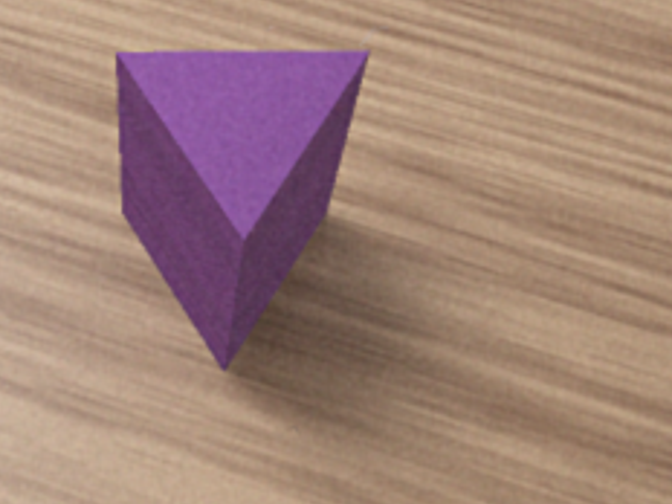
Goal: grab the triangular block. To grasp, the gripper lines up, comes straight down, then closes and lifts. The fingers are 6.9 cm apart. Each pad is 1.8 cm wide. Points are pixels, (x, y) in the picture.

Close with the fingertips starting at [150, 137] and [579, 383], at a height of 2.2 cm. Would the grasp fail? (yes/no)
yes
